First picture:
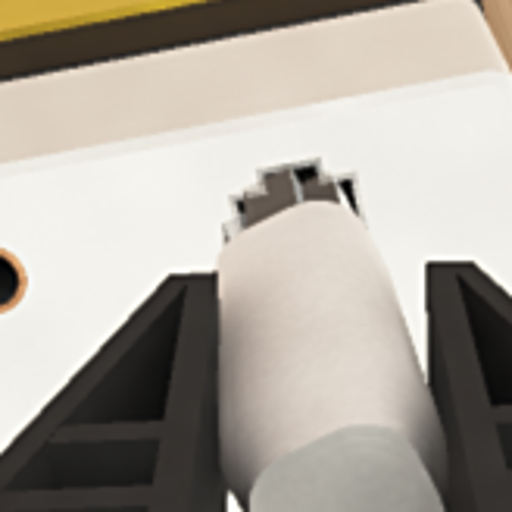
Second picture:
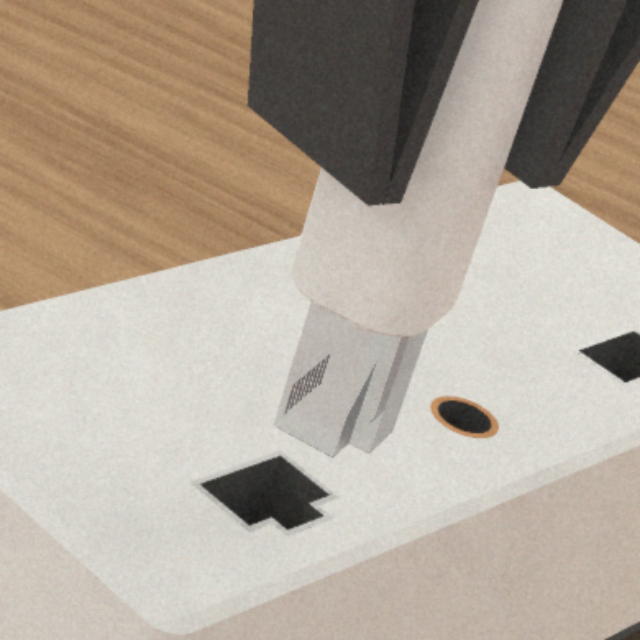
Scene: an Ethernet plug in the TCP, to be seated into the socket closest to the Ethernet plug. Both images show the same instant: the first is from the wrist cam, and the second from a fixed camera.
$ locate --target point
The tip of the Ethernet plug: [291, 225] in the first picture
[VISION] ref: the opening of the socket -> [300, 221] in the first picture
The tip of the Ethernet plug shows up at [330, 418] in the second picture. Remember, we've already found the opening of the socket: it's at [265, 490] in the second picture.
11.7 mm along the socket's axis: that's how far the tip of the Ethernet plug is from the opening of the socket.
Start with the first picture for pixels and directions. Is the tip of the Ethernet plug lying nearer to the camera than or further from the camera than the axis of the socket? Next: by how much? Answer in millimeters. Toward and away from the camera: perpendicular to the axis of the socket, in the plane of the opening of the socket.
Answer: Nearer, 4 mm

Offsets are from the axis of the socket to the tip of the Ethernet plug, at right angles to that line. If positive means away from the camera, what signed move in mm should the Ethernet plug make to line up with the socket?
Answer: +4 mm

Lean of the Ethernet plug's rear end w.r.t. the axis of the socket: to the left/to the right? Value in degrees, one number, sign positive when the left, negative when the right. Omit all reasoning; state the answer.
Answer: -4

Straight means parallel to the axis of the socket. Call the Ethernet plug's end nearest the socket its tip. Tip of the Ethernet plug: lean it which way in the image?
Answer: Right

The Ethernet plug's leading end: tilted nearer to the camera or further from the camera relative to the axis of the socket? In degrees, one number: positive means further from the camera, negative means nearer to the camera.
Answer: +1

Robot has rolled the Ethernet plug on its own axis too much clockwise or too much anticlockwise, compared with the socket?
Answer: anticlockwise

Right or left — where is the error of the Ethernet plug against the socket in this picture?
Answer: Left

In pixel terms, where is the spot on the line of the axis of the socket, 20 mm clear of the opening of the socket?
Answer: [300, 299]

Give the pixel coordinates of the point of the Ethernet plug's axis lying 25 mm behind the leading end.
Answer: [312, 331]

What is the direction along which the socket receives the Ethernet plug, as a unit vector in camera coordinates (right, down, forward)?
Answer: [-0.02, -0.27, 0.96]

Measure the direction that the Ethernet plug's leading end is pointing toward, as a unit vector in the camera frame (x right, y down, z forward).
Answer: [-0.09, -0.26, 0.96]

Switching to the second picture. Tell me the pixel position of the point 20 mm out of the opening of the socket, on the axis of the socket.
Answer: [325, 323]

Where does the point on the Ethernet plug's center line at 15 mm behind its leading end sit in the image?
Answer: [372, 289]

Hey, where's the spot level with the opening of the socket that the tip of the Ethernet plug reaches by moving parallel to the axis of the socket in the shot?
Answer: [294, 513]

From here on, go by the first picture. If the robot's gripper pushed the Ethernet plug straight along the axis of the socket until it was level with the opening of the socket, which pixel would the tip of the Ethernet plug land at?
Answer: [291, 184]
